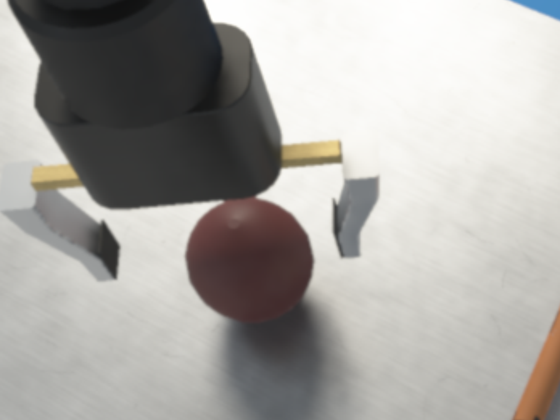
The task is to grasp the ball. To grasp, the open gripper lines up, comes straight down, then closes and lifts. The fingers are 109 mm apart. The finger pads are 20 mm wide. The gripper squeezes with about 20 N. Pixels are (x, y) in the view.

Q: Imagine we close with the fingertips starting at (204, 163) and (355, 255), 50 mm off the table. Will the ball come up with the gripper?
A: No.
